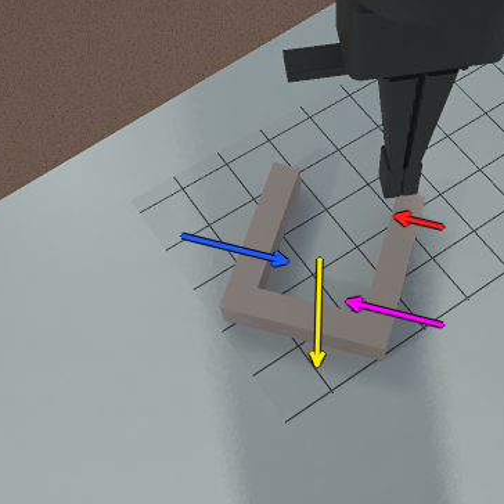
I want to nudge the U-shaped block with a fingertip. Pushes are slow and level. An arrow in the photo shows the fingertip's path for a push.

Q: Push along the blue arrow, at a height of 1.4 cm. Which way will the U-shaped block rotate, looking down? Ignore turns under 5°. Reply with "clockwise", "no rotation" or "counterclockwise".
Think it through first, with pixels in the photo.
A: The push goes from [183, 236] to [285, 261].
In the photo, it goes mostly right.
The center of mass is at [321, 271].
The push's line passes through the center of mass.
Pushing right, through the center of mass, slides it with almost no turn.
Answer: no rotation
